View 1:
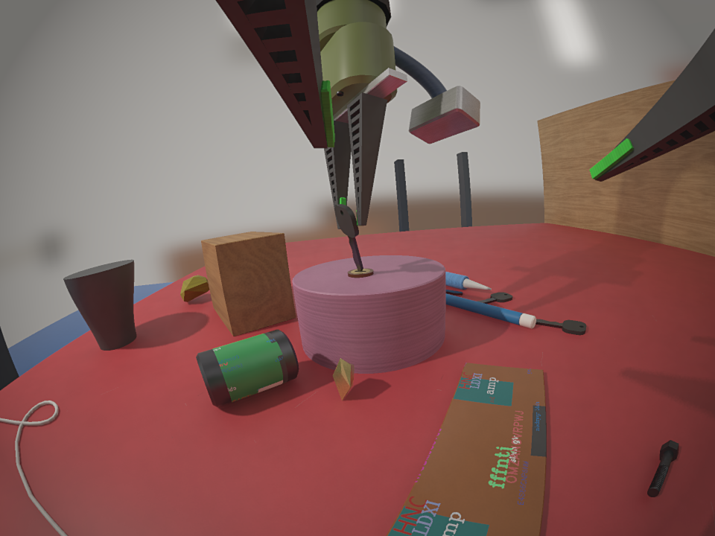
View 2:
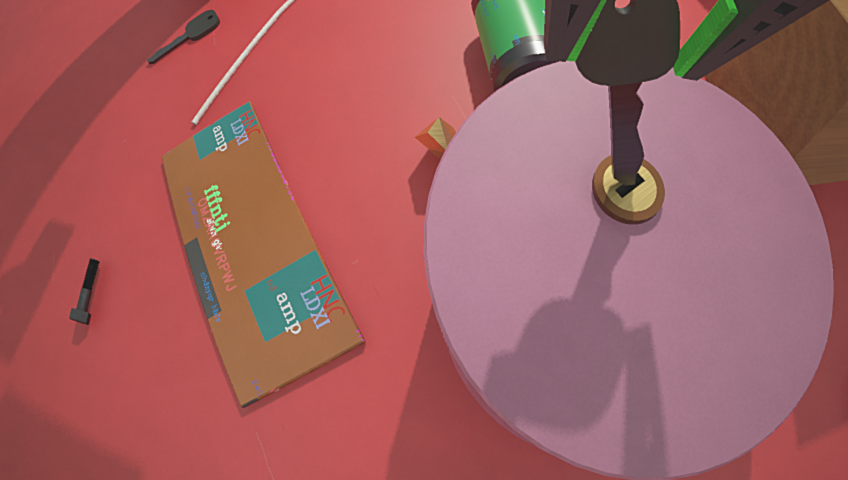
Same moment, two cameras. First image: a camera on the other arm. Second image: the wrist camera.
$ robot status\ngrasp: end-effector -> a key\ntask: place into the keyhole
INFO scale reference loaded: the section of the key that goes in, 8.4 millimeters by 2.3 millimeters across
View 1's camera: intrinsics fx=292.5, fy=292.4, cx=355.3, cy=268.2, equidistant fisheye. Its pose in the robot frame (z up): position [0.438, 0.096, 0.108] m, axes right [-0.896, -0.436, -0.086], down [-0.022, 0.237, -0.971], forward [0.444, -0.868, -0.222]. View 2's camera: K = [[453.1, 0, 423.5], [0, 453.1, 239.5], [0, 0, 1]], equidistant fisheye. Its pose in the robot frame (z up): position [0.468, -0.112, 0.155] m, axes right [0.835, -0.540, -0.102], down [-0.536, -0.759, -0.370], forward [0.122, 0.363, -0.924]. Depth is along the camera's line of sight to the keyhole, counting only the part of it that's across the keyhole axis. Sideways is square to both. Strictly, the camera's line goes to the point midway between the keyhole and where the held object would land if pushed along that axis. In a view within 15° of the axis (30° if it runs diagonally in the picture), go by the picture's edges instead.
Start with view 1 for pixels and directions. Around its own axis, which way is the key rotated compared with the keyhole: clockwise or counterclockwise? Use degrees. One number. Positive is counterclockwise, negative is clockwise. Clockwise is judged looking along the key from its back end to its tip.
-34
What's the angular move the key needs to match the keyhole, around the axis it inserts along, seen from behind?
34 degrees counterclockwise
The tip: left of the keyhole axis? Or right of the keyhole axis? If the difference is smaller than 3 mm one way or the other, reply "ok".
ok
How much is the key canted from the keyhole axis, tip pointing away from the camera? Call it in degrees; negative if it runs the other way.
20
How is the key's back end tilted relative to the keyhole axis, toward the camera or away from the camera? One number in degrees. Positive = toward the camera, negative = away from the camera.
20
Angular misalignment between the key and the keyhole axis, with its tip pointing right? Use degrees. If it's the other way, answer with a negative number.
9
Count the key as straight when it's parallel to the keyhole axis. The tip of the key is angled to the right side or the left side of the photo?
It is angled to the right side.
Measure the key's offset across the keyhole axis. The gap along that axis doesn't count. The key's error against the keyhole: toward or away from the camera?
Toward
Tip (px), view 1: [360, 270]
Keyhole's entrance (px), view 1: [360, 271]
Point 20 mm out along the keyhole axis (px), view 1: [358, 244]
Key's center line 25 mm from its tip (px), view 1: [352, 241]
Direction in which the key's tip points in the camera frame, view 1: [0.23, 0.82, 0.53]
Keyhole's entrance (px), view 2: [630, 185]
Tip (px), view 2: [628, 181]
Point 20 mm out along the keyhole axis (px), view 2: [656, 141]
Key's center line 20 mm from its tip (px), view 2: [629, 117]
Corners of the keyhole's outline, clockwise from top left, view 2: [614, 190], [638, 172], [645, 180], [622, 198]
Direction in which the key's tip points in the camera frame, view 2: [0.30, 0.62, 0.73]
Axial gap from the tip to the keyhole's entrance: 0.8 mm
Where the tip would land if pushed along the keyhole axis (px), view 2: [627, 183]
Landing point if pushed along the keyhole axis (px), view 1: [360, 271]
